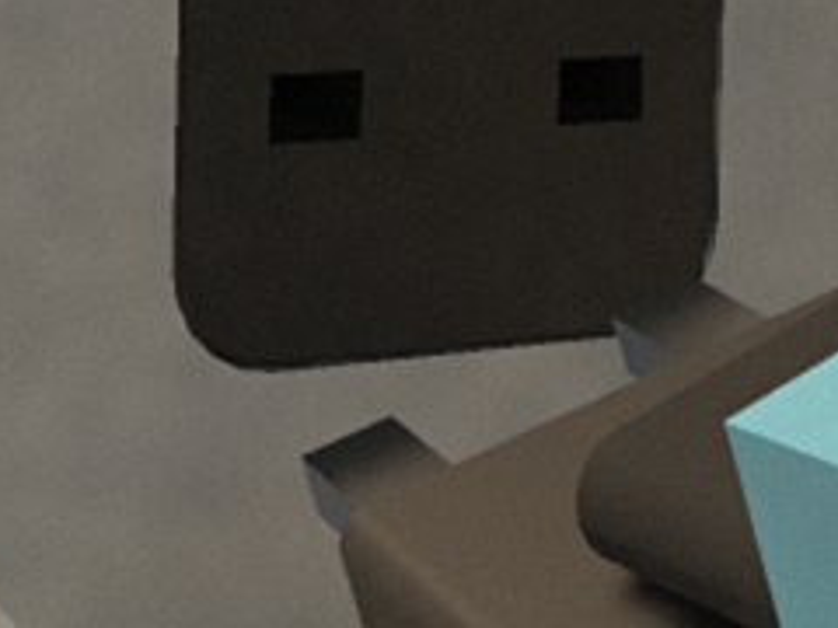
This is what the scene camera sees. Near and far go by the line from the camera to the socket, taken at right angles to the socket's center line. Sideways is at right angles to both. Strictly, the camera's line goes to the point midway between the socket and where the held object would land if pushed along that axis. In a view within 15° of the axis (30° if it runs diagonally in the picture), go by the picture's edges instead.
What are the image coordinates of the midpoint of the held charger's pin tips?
(507, 391)
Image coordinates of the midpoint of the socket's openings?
(461, 98)
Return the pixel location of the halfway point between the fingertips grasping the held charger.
(800, 591)
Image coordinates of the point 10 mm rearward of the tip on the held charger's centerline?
(576, 440)
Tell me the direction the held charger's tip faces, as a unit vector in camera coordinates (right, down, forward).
[-0.35, -0.06, 0.94]
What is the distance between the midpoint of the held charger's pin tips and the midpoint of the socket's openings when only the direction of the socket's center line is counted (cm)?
1.09 cm
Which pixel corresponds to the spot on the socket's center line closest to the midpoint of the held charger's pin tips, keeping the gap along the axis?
(550, 123)
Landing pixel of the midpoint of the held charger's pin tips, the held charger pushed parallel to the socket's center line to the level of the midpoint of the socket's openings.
(420, 353)
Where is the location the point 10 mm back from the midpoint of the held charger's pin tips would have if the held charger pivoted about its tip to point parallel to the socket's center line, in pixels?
(596, 429)
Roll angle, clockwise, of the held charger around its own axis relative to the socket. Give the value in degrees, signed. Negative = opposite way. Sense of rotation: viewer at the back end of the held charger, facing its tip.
-20
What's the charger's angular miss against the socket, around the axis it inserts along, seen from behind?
20 degrees counterclockwise
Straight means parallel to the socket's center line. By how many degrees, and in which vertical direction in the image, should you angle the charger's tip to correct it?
6° down
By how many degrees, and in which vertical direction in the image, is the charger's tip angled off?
6° up
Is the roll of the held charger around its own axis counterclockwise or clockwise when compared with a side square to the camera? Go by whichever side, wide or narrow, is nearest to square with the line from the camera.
Clockwise
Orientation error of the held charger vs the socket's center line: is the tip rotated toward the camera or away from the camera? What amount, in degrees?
Away, 6 deg
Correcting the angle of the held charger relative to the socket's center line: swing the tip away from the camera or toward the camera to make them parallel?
Toward
